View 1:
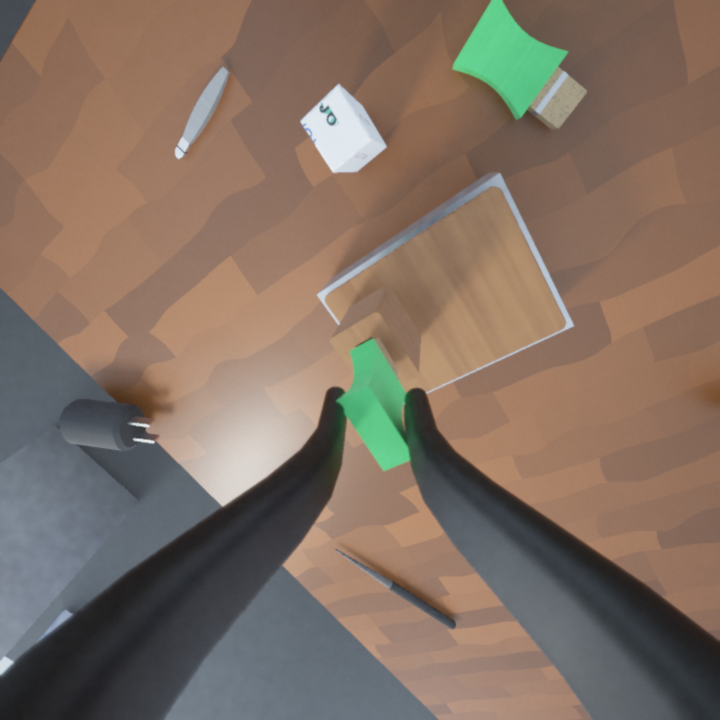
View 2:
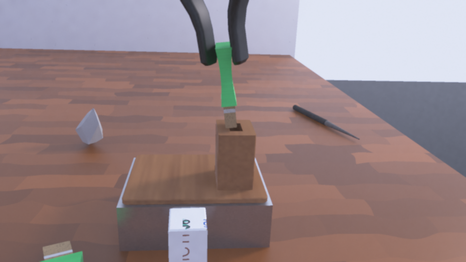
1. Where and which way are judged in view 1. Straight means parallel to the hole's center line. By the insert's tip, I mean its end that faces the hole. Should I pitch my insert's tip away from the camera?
No.

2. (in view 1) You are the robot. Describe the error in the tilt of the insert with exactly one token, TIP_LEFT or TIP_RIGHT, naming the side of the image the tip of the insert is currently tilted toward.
TIP_LEFT

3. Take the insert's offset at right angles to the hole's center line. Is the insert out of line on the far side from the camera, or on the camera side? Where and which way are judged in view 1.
On the camera side, 1.7 mm.

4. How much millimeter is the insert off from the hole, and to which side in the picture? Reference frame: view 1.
1.8 mm to the right

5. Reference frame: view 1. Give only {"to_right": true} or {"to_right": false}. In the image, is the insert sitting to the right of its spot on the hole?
{"to_right": true}

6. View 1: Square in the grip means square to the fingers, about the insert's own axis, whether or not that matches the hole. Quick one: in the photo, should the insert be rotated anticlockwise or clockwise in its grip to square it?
It should be rotated clockwise in its grip.

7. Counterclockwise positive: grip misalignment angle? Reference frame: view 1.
+31°

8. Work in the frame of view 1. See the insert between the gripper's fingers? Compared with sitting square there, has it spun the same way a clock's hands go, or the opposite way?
It has spun the opposite way to a clock's hands, by 31°.

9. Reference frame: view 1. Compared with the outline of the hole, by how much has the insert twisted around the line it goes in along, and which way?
Clockwise, 4°.

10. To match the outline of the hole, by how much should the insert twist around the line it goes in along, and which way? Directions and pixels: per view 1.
Anticlockwise, 4°.
